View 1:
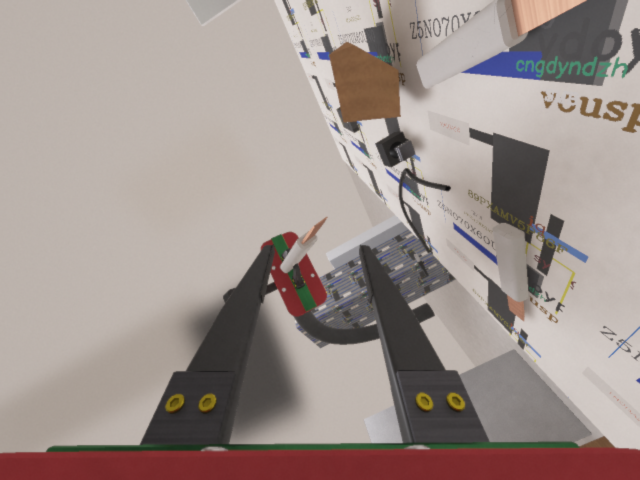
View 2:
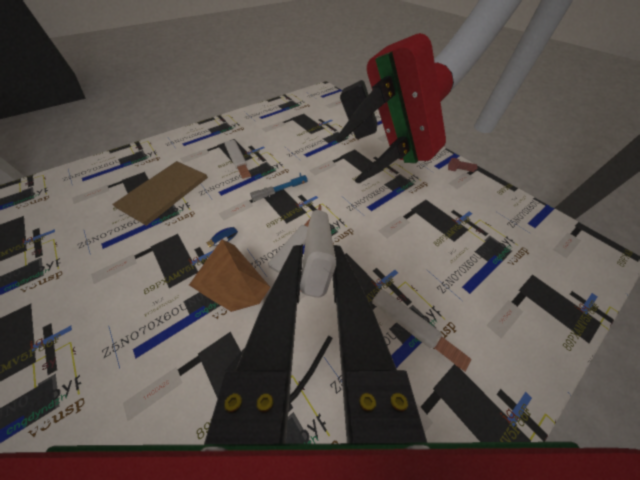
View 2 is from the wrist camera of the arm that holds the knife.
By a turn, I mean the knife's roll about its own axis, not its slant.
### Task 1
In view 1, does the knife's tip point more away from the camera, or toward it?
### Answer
Toward
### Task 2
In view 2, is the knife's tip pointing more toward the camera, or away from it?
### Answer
Away
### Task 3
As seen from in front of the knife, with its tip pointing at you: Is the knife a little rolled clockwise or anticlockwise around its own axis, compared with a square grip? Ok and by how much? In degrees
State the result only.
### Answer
15° anticlockwise
